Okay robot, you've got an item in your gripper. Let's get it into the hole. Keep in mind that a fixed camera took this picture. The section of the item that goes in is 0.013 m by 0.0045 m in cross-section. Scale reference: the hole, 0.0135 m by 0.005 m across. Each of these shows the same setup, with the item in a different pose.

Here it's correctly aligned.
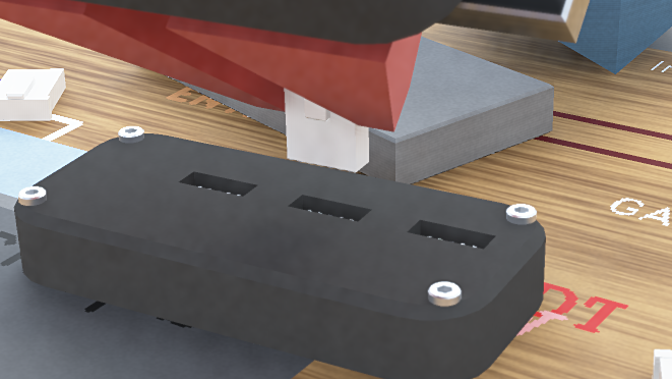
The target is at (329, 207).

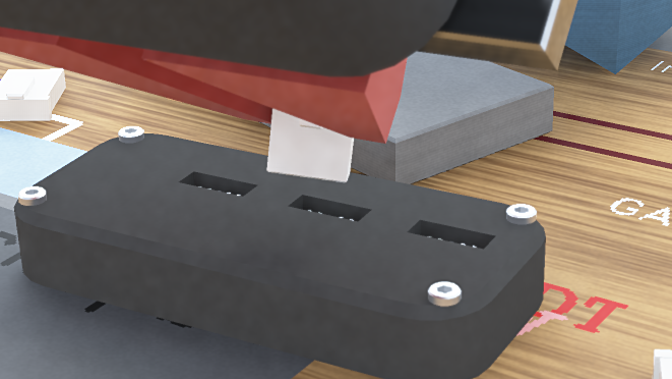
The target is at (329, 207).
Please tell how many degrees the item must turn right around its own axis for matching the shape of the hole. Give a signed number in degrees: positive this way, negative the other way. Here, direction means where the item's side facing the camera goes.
-21
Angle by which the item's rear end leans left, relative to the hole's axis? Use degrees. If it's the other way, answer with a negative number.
-8
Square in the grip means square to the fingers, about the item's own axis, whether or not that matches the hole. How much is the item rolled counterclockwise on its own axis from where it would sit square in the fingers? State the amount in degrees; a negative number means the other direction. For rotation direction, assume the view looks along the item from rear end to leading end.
22
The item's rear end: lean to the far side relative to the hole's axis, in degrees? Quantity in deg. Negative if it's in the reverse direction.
6
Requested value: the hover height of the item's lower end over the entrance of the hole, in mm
9.3 mm

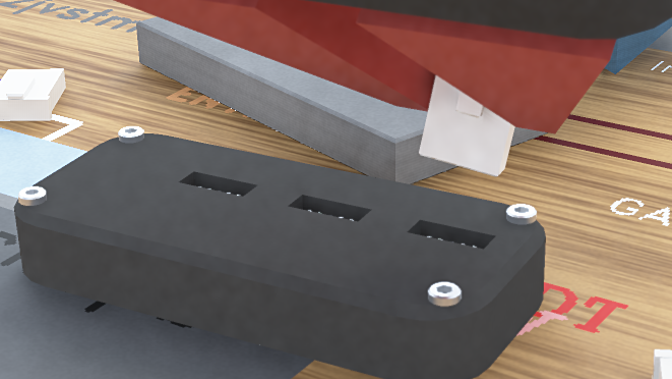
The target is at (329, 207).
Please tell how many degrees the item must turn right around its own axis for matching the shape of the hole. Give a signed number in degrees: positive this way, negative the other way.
-8
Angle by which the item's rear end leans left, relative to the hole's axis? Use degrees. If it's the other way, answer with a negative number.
-12
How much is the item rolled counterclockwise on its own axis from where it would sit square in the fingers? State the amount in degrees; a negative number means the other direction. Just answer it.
9
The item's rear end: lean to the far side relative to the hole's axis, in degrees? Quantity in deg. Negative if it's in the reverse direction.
6
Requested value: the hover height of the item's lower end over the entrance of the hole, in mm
12.7 mm

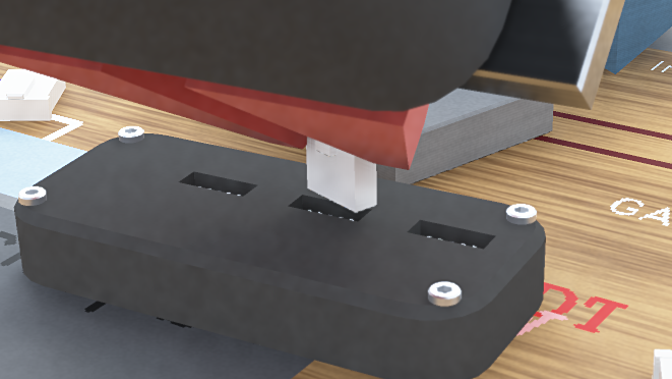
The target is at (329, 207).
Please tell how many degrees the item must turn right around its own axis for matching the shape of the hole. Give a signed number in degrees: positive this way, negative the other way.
24
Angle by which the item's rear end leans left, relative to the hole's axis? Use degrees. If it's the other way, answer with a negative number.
0
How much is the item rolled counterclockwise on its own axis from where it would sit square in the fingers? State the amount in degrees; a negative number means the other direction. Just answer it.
-24
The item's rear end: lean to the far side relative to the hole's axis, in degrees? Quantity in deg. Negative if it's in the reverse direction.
2
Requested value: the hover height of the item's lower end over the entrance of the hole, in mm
2.4 mm

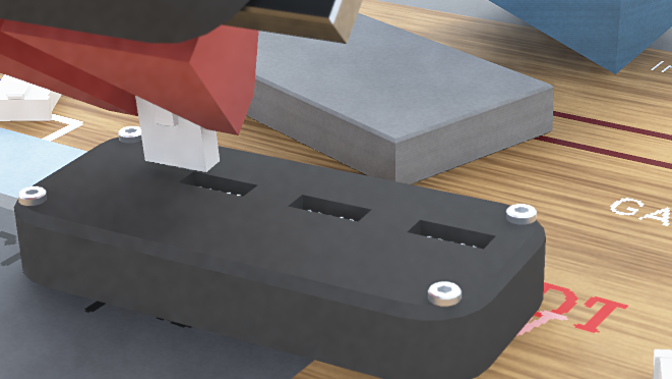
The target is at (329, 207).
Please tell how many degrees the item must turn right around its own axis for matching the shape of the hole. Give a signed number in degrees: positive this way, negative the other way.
-1
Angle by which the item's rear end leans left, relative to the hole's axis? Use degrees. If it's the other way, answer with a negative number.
3
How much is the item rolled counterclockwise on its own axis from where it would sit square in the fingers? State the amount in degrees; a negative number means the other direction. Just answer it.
0
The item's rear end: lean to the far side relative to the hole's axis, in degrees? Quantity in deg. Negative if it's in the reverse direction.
-3
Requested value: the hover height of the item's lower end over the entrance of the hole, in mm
2.0 mm

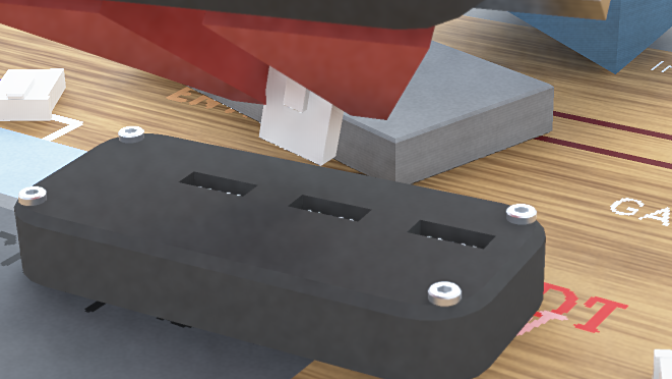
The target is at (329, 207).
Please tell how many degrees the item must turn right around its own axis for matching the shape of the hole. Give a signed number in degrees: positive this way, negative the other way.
3
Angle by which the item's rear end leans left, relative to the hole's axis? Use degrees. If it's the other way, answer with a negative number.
-10
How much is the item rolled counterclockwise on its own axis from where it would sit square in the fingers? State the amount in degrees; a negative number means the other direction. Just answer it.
-10
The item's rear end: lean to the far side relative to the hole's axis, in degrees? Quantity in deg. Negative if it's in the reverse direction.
-6
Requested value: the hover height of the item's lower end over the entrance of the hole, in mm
7.1 mm

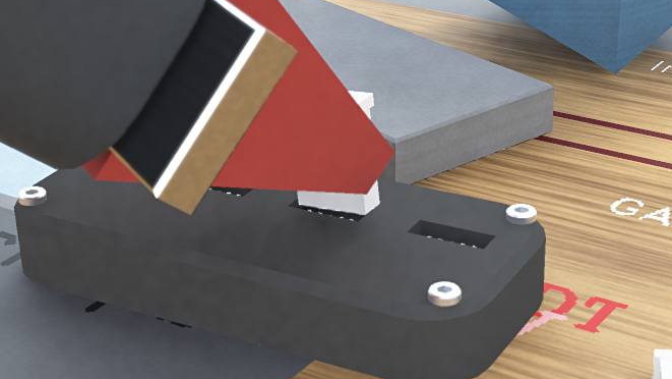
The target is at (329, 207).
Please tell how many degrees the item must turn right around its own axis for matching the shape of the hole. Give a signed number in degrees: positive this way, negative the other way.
3
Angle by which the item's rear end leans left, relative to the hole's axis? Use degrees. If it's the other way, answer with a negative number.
5
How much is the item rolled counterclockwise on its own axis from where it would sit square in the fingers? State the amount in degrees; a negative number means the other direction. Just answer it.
29
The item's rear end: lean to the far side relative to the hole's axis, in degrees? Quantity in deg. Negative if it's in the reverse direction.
2
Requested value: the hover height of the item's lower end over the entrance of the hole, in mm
2.5 mm

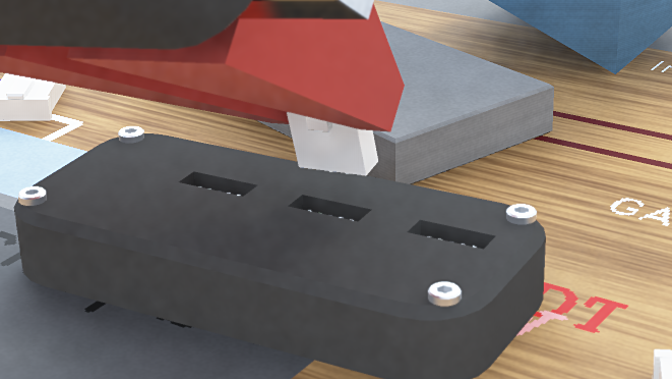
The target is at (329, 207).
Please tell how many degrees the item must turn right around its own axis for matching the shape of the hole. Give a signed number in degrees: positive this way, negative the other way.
0
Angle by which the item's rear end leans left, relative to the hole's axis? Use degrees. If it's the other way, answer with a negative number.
9
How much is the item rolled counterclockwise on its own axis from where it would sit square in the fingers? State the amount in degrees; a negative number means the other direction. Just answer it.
11
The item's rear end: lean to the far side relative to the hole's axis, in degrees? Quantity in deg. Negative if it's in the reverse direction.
-6
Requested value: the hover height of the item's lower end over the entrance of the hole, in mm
6.2 mm
